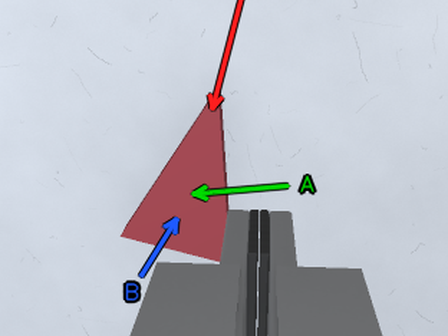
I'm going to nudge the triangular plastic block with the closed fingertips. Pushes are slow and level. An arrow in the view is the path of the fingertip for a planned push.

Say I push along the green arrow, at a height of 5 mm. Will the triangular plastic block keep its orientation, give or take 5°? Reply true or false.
true
